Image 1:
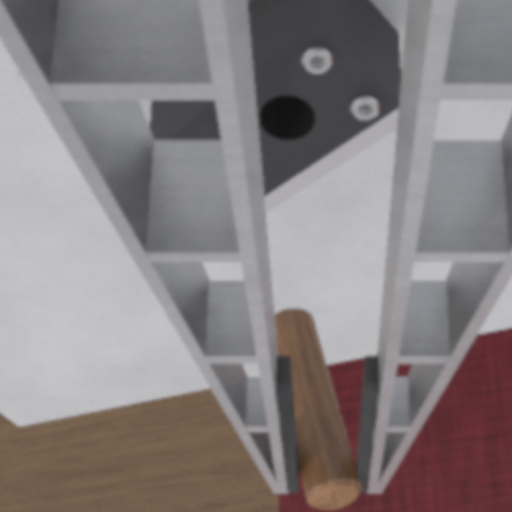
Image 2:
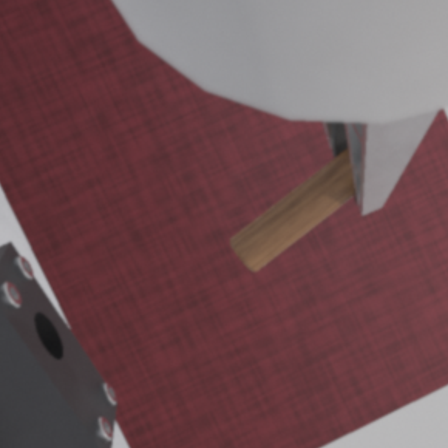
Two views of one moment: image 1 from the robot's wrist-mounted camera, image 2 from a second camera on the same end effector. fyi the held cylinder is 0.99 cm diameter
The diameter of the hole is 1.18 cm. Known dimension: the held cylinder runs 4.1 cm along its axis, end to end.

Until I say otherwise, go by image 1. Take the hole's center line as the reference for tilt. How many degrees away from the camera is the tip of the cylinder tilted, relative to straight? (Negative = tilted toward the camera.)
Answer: 6°

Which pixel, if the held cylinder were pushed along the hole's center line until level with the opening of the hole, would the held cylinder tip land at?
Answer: [287, 140]

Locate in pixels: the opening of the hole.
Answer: [287, 118]

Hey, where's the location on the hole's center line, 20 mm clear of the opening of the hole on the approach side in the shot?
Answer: [287, 196]

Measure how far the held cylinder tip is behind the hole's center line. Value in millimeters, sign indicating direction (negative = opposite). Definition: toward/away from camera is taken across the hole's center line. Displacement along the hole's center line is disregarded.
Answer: 6

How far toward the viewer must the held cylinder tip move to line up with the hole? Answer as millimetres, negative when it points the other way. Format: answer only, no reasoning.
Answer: 6

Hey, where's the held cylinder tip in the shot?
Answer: [288, 322]

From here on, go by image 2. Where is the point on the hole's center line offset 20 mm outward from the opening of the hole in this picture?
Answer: [132, 297]

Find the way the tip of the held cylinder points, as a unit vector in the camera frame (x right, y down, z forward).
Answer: [-0.79, 0.61, -0.04]

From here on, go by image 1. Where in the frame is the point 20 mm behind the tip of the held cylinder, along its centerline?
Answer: [310, 404]

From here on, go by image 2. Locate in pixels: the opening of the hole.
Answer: [49, 335]

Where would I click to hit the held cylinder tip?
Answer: [241, 257]

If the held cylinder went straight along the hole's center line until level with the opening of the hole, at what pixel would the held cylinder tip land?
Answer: [61, 340]

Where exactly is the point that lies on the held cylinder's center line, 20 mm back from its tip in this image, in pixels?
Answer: [307, 205]

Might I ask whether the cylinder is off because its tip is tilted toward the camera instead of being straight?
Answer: No

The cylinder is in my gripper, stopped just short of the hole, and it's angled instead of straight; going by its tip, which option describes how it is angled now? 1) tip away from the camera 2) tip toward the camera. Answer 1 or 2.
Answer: 1
